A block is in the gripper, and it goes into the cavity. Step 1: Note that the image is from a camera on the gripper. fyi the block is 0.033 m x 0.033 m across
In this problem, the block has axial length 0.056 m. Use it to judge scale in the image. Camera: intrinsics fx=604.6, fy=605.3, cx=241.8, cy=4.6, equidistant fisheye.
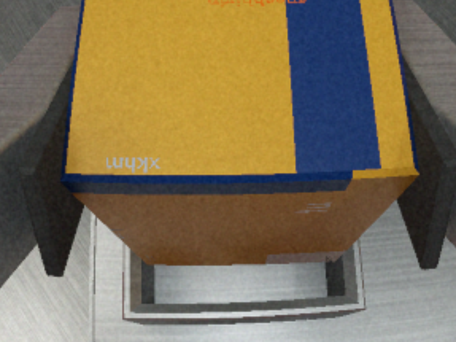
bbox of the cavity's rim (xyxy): [140, 107, 347, 302]
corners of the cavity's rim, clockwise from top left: (142, 113), (329, 107), (347, 294), (140, 302)
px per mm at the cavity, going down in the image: 4.9
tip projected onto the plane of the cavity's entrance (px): (239, 189)
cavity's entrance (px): (240, 202)
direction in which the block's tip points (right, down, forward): [0.00, 0.53, 0.85]
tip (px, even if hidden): (239, 177)
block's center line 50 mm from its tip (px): (237, 50)

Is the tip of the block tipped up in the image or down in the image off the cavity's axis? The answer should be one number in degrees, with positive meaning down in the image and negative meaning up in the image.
0.4

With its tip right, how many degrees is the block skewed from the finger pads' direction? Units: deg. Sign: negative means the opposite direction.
0.0

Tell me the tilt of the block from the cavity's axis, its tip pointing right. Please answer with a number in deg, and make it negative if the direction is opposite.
1.3

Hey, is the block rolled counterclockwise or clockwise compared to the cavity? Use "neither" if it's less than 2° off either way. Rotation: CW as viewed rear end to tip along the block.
neither

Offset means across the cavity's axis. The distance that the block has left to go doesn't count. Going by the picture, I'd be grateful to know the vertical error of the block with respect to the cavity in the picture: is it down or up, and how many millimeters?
Up, 3 mm

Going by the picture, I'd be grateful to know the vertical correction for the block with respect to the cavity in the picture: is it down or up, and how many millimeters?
Down, 3 mm
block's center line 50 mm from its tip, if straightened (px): (248, 53)
